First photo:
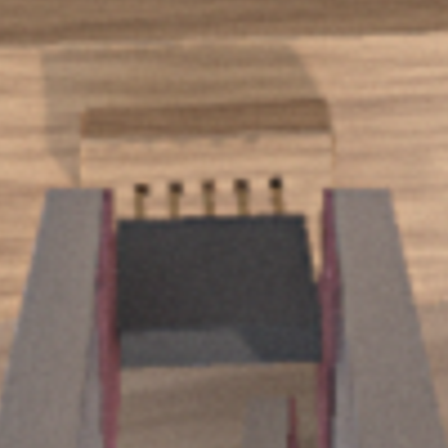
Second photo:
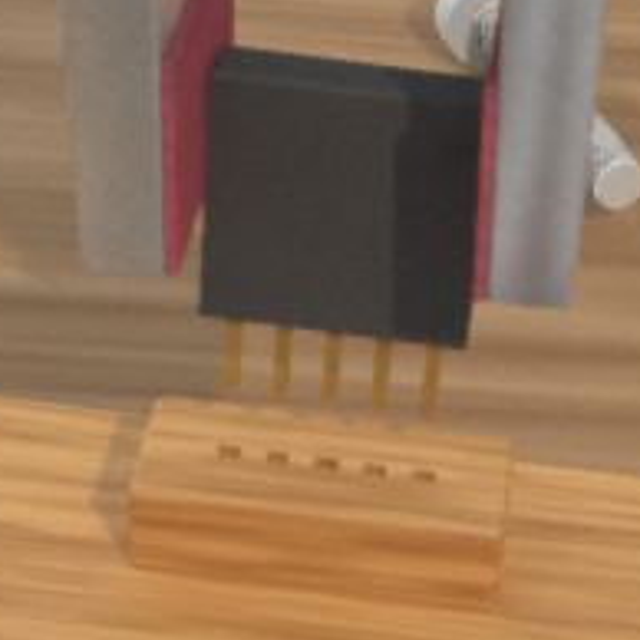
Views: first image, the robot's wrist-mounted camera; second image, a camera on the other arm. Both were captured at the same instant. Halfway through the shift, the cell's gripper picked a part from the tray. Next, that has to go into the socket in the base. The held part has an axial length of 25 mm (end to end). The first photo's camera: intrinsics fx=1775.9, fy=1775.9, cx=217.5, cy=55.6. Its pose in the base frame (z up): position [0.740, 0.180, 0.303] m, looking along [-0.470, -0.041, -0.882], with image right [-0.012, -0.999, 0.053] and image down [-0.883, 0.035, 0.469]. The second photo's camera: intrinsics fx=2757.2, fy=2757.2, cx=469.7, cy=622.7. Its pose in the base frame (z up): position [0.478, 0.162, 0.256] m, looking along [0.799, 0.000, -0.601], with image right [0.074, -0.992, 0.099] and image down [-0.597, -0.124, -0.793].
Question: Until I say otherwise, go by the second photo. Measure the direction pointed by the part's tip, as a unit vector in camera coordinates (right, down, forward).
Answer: [-0.10, 0.79, 0.60]

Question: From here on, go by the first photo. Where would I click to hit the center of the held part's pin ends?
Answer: (207, 194)

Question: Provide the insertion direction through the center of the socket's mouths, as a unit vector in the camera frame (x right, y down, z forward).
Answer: [-0.05, -0.47, 0.88]

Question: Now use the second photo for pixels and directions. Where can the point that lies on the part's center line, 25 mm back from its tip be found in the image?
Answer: (355, 81)

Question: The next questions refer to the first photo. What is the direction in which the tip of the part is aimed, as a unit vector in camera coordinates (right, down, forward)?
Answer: [-0.05, -0.47, 0.88]

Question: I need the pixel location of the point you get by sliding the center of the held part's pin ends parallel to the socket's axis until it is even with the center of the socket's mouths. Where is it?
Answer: (205, 174)

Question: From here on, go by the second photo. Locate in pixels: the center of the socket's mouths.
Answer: (327, 461)

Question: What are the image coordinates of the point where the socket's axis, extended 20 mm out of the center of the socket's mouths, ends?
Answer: (347, 213)

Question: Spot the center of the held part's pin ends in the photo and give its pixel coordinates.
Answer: (329, 403)

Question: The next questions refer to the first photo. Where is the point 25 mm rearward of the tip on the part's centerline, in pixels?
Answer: (221, 344)

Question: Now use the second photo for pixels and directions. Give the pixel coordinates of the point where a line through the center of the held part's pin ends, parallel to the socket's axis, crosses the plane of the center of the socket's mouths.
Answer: (325, 449)

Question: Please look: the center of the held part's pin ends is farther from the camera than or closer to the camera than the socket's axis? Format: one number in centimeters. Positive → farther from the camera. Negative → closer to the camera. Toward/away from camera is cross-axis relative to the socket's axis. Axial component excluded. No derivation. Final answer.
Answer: 0.16

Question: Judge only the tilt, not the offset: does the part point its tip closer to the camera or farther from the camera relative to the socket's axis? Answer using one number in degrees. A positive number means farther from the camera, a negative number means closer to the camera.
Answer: 0

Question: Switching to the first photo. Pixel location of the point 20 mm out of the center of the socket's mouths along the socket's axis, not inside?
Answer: (219, 300)

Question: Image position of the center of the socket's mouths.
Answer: (209, 187)
